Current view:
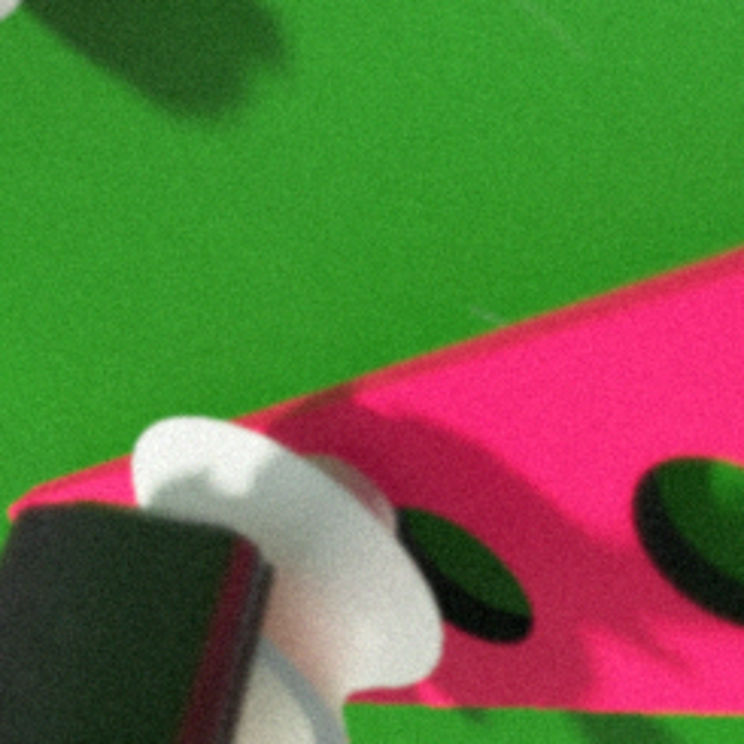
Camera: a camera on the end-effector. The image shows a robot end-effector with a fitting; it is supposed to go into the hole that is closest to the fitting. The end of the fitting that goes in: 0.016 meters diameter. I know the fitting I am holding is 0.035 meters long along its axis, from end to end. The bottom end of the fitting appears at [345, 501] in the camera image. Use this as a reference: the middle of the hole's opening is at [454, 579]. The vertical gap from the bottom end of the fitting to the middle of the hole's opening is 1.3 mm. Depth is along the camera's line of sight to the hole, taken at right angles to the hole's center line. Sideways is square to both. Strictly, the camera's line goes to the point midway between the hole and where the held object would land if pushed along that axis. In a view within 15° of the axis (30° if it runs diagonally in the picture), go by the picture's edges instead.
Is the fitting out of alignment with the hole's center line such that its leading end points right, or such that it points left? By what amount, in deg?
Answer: Left, 2°
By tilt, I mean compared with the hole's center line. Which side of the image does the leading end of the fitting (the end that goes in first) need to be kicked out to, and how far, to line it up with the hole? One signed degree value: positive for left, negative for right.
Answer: -2°
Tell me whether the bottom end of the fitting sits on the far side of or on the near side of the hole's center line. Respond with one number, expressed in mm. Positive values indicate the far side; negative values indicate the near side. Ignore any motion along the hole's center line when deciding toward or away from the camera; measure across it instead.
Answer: 0.0
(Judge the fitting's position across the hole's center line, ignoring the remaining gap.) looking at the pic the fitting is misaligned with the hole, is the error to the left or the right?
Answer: to the left
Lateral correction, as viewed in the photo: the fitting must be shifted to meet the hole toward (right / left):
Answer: Right
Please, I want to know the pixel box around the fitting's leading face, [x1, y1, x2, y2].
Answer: [296, 455, 394, 544]
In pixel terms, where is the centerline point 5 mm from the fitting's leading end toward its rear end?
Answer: [311, 539]
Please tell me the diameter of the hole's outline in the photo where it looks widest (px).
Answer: 191 px
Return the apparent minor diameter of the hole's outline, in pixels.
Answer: 88 px
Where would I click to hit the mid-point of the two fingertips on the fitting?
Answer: [191, 647]
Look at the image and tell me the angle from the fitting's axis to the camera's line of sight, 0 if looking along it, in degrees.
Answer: 58°
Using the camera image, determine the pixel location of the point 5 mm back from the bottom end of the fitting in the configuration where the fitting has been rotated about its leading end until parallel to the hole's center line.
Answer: [307, 539]
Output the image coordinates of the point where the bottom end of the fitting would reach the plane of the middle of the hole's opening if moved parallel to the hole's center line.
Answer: [355, 491]
